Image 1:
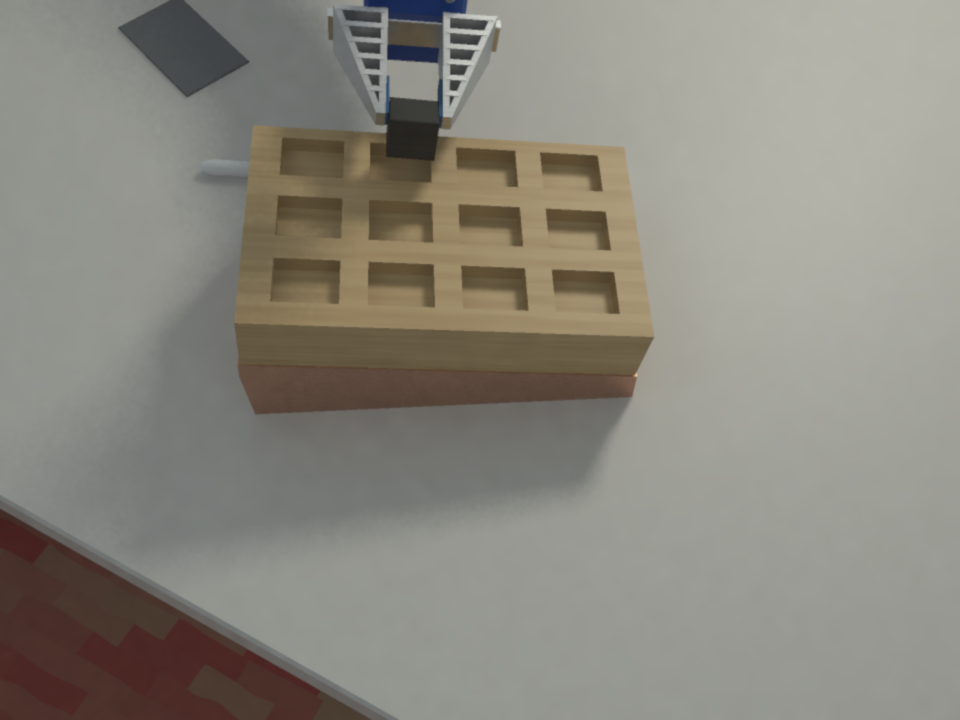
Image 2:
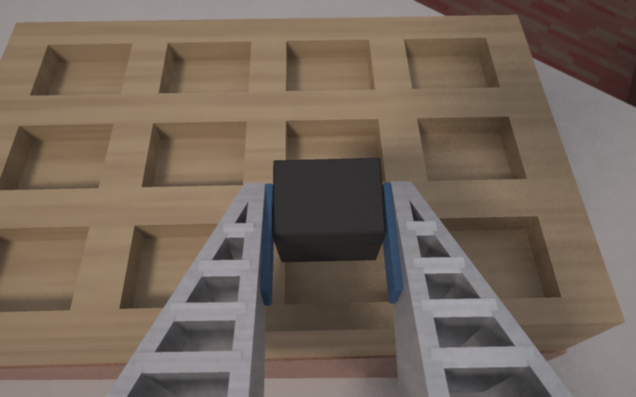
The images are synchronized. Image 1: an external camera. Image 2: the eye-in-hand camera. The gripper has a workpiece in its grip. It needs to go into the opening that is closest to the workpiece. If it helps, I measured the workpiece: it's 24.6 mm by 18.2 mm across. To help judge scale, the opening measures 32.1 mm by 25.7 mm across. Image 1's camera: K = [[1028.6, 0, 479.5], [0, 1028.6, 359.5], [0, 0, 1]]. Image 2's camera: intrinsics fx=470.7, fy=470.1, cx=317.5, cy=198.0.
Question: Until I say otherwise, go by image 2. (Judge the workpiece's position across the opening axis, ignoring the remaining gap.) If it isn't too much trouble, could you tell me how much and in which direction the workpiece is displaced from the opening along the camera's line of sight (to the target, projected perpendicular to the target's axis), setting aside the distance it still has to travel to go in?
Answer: 2.7 mm away from the camera
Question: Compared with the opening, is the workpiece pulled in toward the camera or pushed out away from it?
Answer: Pushed out
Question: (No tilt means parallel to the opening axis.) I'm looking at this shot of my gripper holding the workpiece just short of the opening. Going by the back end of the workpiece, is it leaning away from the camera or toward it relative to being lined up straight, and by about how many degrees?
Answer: Toward the camera, 8°
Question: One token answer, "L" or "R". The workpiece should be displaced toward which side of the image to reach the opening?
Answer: R
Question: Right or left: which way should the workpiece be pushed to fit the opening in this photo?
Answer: It should be pushed to the right.
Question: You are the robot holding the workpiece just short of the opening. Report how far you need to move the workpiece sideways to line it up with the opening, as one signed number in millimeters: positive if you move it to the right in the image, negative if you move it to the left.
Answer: +4.2 mm
